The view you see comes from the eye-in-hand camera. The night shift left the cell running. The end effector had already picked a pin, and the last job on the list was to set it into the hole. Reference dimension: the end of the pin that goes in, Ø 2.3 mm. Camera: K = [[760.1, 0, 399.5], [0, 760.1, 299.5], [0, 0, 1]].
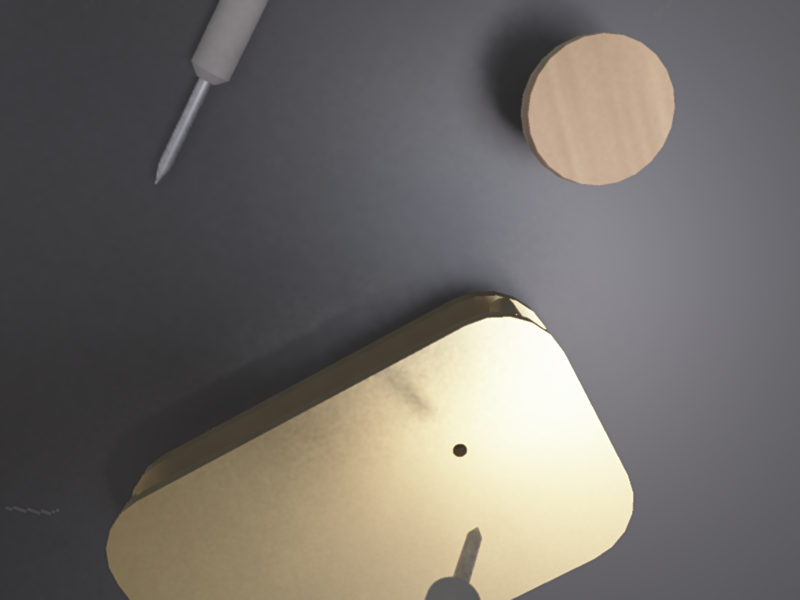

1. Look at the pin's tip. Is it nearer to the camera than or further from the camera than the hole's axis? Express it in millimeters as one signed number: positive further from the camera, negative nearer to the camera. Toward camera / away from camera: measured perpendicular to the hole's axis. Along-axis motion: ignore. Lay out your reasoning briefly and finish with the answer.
Leading end at (477,527), hole at (460,450)
Gap along the axis ≈ 22.0 mm
Pushed straight in, it lands at (460,458)
Its miss has a component of 8.4 px further from the camera
Scale that way ≈ 5.12 px/mm
Offset = 8.4 / 5.12 = 1.6 mm
So: +1.6
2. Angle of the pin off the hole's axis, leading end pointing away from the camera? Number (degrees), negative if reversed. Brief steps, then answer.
Leading end at (477,527)
10 mm back along its center line: (467,558)
If it were straight, that would be at (487,568)
The difference has a component of 12.2 px nearer to the camera
At about 6.35 px/mm, that's 12.2 / 6.35 = 1.9 mm
Its back end leans asin(1.9 / 10) = 11° that way, so its leading end points further from the camera
So: +11
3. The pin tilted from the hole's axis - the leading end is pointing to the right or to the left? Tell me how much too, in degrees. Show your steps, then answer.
Leading end at (477,527)
10 mm back along its center line: (467,558)
If it were straight, that would be at (487,568)
The difference has a component of 16.8 px to the left
At about 7.32 px/mm, that's 16.8 / 7.32 = 2.3 mm
Its back end leans asin(2.3 / 10) = 13° that way, so its leading end points to the right
So: 13 deg right
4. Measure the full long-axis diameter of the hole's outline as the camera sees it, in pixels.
15
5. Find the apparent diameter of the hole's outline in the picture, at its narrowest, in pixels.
14
